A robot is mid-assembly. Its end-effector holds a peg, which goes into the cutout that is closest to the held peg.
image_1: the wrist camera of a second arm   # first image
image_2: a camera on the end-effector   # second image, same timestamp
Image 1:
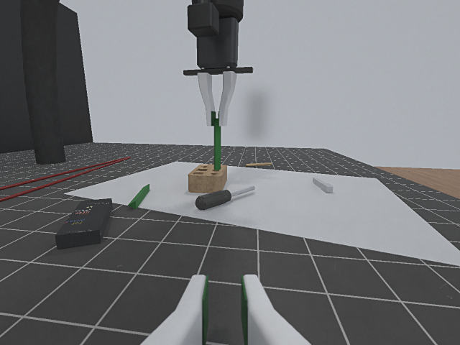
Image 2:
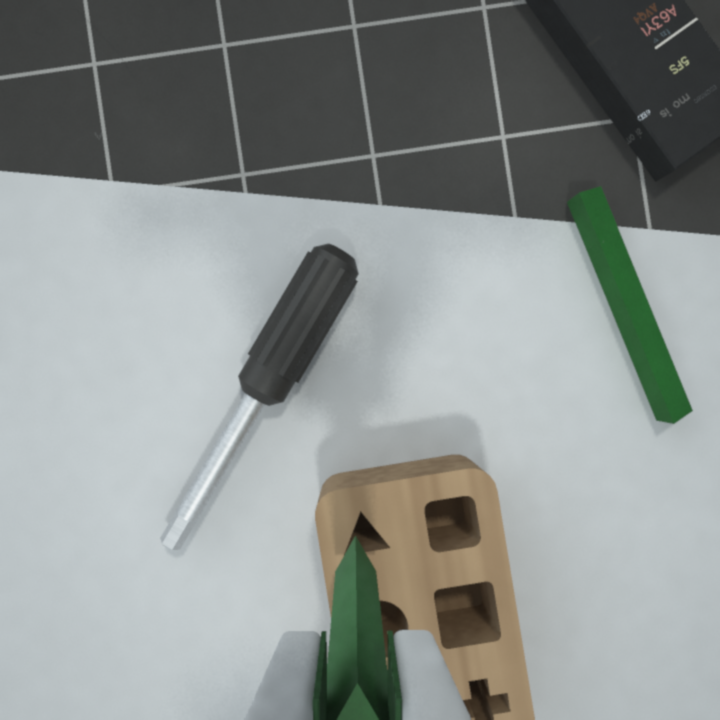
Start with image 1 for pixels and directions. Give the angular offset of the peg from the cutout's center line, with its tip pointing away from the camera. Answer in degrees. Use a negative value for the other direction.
-0.1

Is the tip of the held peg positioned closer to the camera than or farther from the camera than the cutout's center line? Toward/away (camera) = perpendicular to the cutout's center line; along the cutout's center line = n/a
farther

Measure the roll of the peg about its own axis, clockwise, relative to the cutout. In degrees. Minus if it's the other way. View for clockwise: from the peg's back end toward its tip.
8.8

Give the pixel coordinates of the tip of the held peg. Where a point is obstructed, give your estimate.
[216, 169]

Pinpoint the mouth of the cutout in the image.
[214, 173]

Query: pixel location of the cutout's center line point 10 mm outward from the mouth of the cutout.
[214, 167]

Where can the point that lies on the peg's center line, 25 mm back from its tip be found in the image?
[216, 152]

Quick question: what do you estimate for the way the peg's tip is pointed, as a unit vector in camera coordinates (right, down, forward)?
[-0.01, 0.97, 0.23]

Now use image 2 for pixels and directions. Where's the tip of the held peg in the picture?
[355, 559]

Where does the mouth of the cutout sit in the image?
[365, 538]

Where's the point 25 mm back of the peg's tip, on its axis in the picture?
[356, 596]

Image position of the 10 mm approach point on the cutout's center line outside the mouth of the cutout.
[365, 549]

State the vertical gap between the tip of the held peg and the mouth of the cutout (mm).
6

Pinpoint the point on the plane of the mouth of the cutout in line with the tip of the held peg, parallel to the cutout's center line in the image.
[355, 552]

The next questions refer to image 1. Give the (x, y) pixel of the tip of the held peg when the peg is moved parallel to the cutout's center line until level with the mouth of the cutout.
[216, 173]

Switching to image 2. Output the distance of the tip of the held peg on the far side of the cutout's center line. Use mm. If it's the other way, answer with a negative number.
4

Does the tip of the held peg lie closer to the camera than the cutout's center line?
no
